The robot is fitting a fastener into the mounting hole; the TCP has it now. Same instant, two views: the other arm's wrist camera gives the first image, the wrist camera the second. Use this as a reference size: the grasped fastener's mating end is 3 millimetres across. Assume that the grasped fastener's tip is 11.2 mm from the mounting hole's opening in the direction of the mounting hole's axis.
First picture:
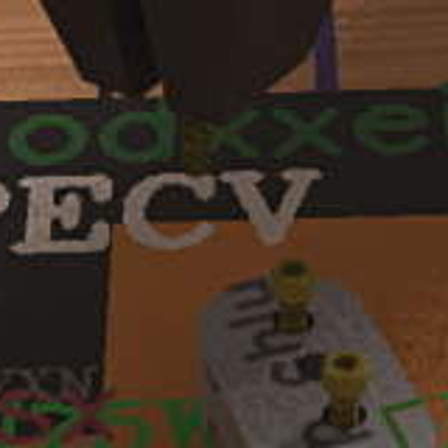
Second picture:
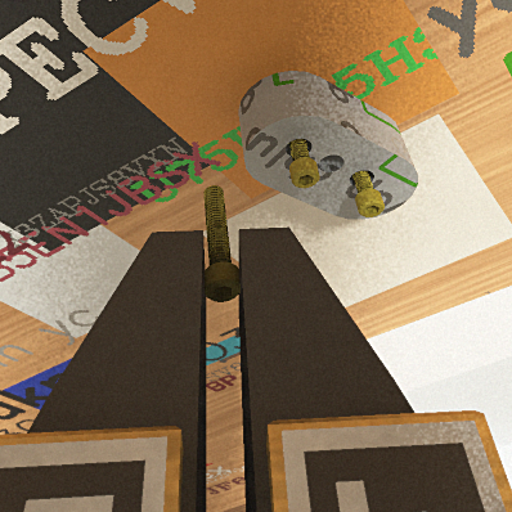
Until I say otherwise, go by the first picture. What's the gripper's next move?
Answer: Swing the fastener's back end 4° left and 2° closer to the camera, pivoting on its tip. Shift the fastener 12.5 mm right and 19.1 mm closer to the camera. Then push it straight in.
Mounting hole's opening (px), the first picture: (318, 366)
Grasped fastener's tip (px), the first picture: (195, 170)
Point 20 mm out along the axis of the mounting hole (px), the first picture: (319, 214)
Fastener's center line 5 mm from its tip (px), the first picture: (196, 131)
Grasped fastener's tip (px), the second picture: (213, 191)
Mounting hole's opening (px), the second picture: (331, 163)
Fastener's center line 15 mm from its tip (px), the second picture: (222, 280)
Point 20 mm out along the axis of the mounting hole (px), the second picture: (359, 266)
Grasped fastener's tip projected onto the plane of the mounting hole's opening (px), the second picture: (210, 137)
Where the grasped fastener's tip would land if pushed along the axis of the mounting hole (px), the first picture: (199, 252)
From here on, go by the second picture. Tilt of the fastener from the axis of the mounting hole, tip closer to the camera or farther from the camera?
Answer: Farther
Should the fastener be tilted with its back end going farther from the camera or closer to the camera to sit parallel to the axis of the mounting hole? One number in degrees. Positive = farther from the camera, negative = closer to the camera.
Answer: +4
